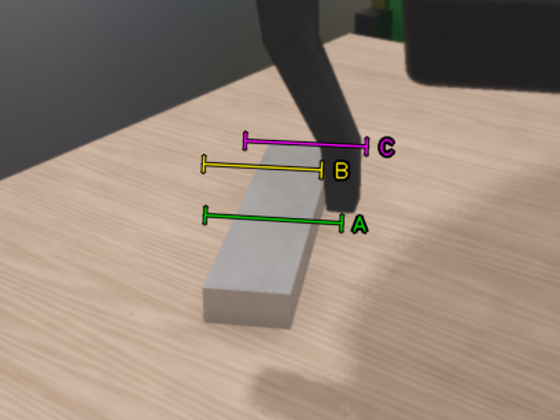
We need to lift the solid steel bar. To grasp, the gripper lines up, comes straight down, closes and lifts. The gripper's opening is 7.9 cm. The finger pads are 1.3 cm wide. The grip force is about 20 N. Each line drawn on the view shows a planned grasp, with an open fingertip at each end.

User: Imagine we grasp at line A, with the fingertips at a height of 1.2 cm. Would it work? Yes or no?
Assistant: Yes
